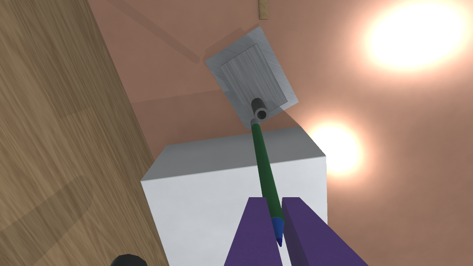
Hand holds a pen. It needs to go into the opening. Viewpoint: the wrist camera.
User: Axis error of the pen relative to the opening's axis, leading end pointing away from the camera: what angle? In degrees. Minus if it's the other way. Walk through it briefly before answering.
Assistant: If it were straight, the pen would be seen about 18° from end-on
It's seen about 22° from end-on
Its back end leans 22 - 18 = 4° further from the camera, so its leading end points nearer to the camera
Answer: -4

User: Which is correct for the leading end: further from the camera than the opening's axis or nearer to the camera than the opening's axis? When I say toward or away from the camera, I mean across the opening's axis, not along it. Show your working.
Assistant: Leading end at (254, 121), opening at (261, 114)
Gap along the axis ≈ 7.0 mm
Pushed straight in, it lands at (254, 119)
Its miss has a component of 2.1 px further from the camera
Scale that way ≈ 1.0 px/mm
Offset = 2.1 / 1.0 = 2.1 mm
Answer: further

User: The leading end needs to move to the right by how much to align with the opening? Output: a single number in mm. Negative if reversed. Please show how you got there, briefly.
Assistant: Leading end at (254, 121), opening at (261, 114)
Gap along the axis ≈ 7.0 mm
Pushed straight in, it lands at (254, 119)
Its miss has a component of 8.8 px to the left
Scale that way ≈ 1.05 px/mm
Offset = 8.8 / 1.05 = 8.4 mm
Answer: 8.4

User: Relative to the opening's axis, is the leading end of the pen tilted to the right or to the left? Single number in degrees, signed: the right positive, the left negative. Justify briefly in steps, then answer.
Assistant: Leading end at (254, 121)
50 mm back along its center line: (259, 147)
If it were straight, that would be at (259, 142)
The difference has a component of 1.6 px to the left
At about 1.39 px/mm, that's 1.6 / 1.39 = 1.2 mm
Its back end leans asin(1.2 / 50) = 1° that way, so its leading end points to the right
Answer: 1

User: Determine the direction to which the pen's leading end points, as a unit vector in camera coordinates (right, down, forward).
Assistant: [0.00, -0.41, 0.91]
